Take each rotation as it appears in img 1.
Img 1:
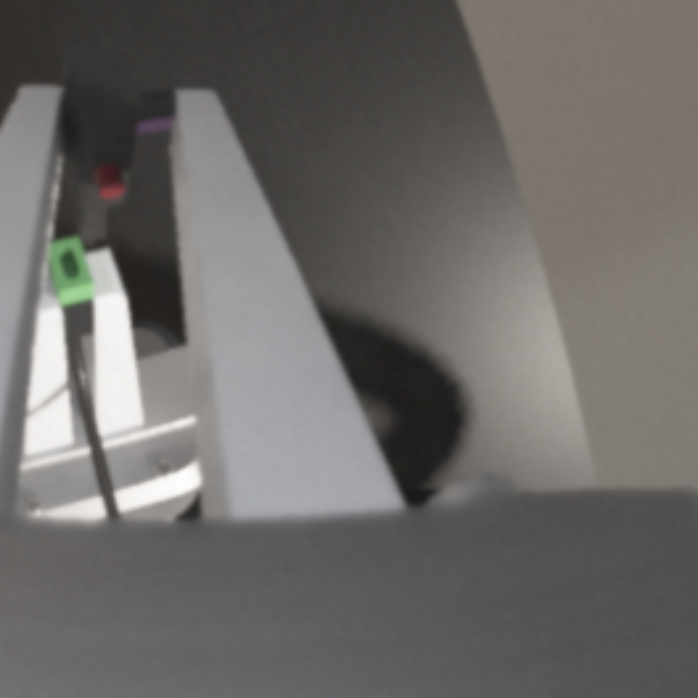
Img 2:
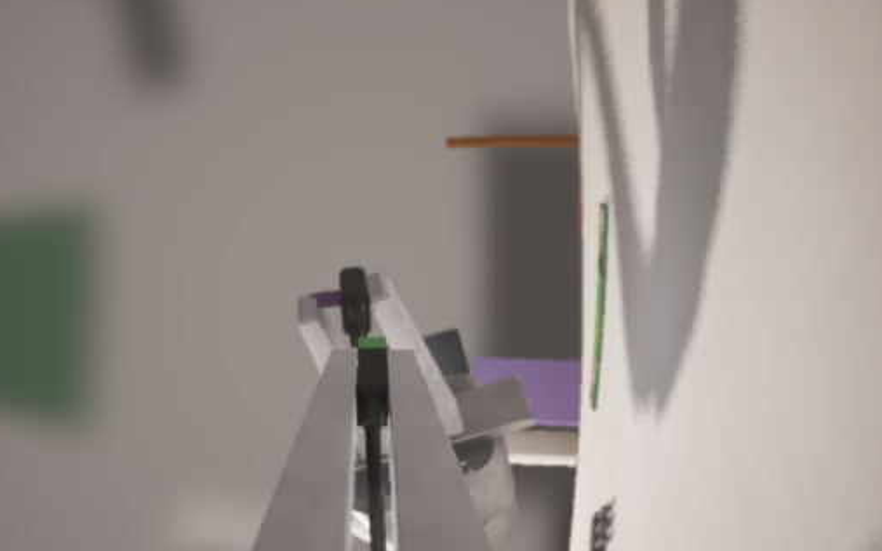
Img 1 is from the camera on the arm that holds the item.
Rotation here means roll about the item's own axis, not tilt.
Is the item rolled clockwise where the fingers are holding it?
no
